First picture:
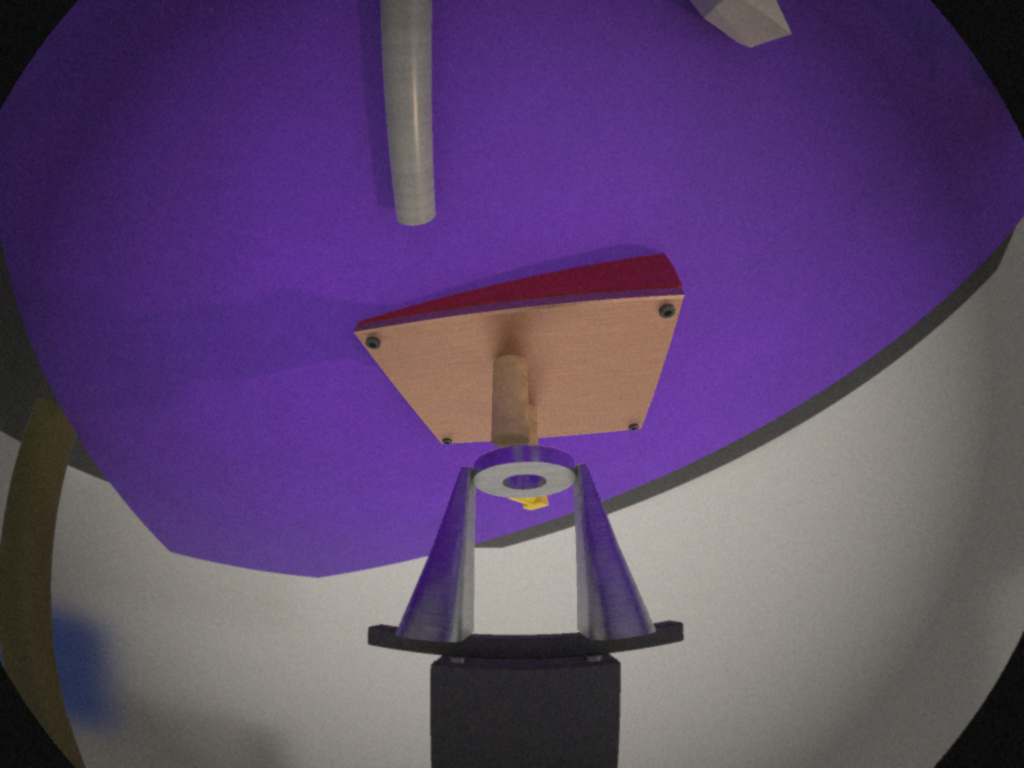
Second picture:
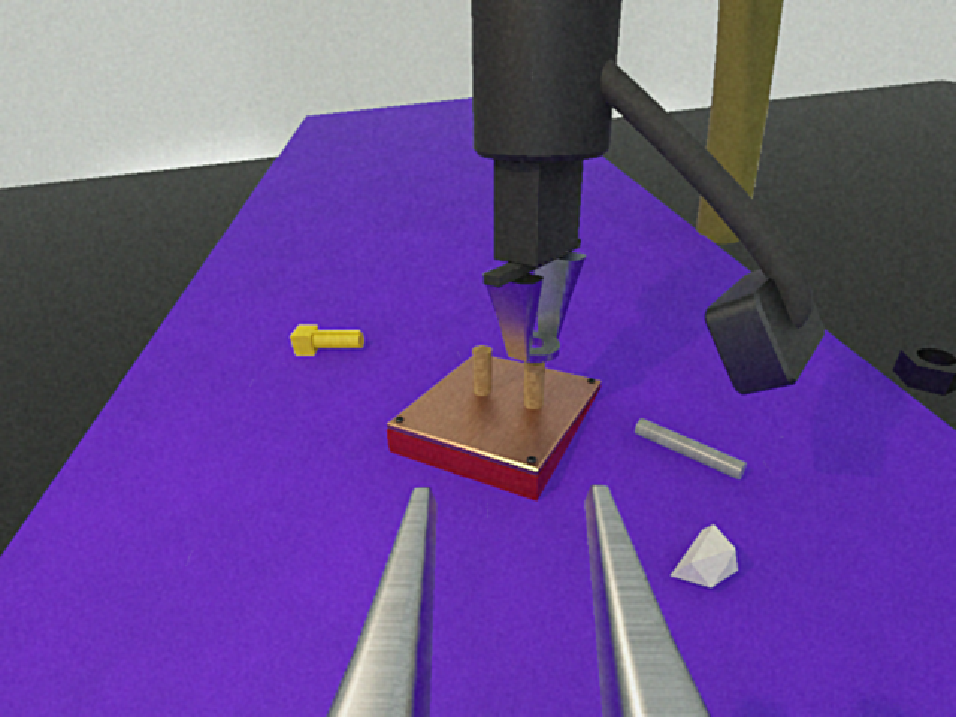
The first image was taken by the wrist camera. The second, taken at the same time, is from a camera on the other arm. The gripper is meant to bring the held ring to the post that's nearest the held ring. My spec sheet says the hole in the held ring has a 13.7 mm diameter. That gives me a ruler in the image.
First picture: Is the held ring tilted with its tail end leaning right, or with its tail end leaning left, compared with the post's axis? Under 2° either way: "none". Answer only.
none
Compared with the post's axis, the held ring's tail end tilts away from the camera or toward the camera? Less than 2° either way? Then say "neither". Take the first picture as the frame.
Toward
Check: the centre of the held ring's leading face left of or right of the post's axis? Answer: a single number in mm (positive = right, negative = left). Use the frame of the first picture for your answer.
4.3
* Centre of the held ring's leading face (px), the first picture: [524, 466]
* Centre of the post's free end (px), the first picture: [510, 441]
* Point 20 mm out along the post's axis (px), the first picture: [510, 501]
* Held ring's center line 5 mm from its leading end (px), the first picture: [524, 481]
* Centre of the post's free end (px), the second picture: [534, 361]
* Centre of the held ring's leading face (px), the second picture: [532, 350]
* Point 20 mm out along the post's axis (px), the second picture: [536, 330]
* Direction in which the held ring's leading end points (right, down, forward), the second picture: [-0.04, 0.87, 0.49]
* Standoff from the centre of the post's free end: 9.0 mm
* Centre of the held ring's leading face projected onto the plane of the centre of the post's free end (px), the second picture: [531, 363]
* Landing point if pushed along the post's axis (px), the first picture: [523, 440]
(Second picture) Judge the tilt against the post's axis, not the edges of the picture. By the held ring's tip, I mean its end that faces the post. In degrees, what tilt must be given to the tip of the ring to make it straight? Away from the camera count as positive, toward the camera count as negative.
-2.6°
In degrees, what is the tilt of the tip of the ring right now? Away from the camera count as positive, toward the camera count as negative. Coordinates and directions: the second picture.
+2.6°
